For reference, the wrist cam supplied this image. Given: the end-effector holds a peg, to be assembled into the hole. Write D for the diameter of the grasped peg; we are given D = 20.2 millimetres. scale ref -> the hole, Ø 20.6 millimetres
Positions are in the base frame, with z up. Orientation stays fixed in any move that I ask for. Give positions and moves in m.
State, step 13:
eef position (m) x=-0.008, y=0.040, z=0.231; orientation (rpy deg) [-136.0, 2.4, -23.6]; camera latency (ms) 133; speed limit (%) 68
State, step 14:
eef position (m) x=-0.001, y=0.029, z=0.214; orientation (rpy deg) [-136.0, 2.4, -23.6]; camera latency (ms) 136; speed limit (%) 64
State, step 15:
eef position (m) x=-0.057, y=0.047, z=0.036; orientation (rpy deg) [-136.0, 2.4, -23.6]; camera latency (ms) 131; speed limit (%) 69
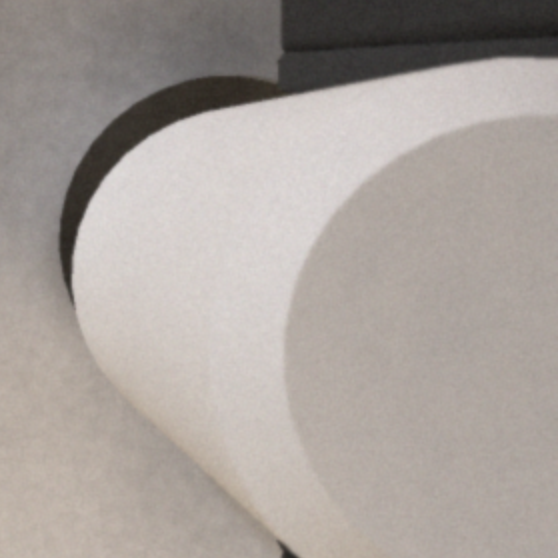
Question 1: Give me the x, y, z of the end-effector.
x=-0.057, y=0.047, z=0.036

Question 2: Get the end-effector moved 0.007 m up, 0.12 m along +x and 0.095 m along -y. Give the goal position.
x=0.063, y=-0.048, z=0.043
